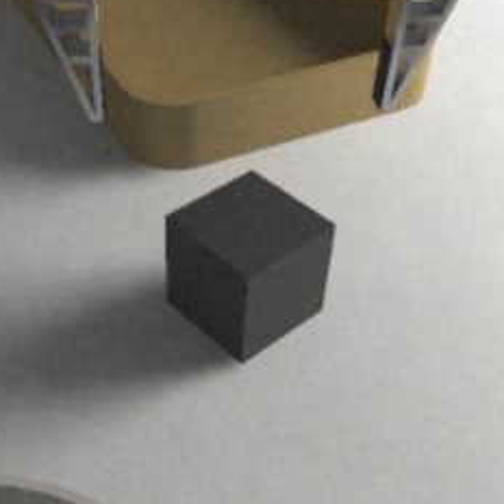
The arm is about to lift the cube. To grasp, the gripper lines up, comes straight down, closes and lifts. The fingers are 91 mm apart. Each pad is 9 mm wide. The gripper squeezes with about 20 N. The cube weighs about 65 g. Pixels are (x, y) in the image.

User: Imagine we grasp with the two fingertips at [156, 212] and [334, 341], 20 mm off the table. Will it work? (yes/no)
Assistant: yes
